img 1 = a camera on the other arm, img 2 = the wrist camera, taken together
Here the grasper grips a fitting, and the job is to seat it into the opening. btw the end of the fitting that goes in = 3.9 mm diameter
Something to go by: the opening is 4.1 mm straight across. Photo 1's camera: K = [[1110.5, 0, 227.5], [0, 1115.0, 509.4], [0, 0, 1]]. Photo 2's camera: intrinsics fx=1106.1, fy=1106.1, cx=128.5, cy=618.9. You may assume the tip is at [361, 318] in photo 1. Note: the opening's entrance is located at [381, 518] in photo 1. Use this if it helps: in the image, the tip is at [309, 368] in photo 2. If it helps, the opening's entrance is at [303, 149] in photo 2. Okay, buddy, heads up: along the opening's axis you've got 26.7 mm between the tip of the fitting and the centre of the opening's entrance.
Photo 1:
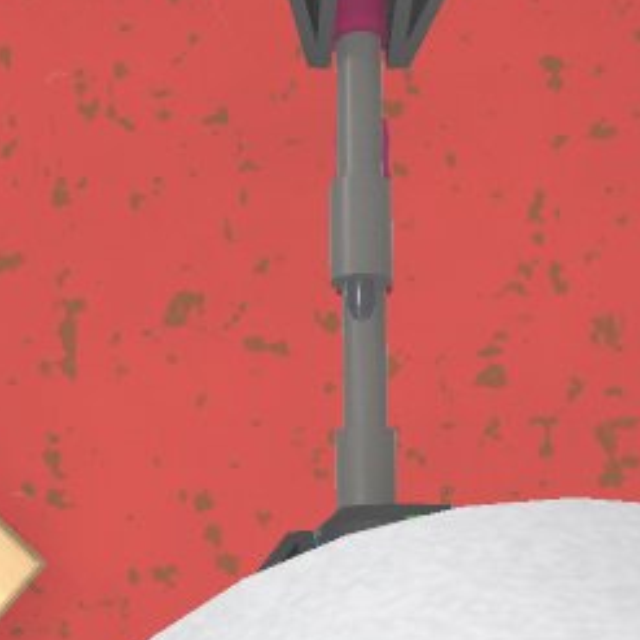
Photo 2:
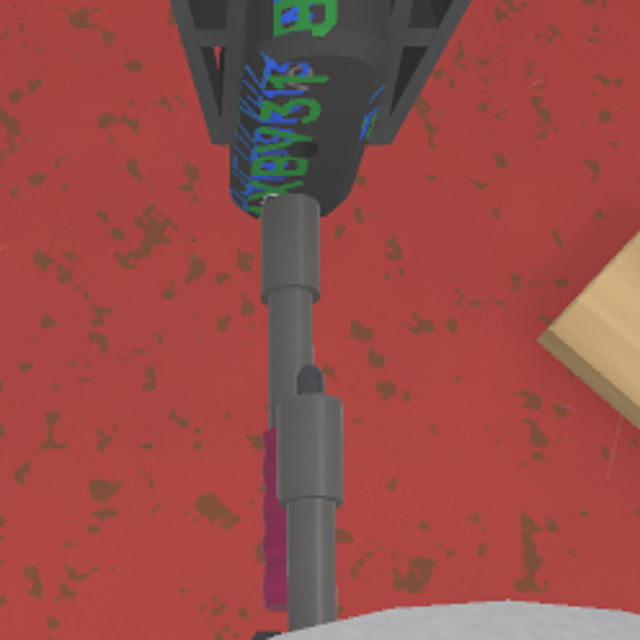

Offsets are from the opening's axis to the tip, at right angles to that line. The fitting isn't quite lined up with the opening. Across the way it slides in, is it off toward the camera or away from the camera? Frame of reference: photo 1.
away
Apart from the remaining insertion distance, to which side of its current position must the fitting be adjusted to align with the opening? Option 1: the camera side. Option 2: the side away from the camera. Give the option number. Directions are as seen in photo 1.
1
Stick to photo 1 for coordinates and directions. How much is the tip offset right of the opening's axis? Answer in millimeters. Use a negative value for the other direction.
-2
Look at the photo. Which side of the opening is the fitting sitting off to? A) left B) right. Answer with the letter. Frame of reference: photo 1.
A
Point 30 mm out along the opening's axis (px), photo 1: [378, 280]
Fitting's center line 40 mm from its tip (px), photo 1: [358, 25]
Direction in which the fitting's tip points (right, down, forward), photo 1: [0.00, 1.00, -0.09]
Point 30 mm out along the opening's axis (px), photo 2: [305, 375]
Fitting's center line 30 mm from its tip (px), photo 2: [311, 597]
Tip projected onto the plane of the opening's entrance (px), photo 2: [307, 176]
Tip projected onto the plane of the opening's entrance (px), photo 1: [363, 522]
